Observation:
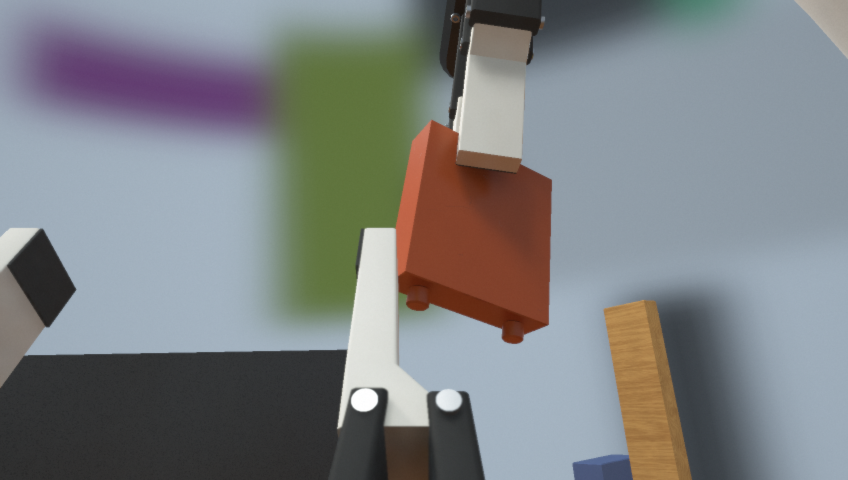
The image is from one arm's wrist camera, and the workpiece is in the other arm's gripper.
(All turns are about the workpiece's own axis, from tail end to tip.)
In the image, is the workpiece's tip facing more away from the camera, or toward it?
toward

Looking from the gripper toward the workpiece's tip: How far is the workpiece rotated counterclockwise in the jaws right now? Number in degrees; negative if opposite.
24

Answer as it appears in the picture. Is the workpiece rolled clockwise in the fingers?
yes
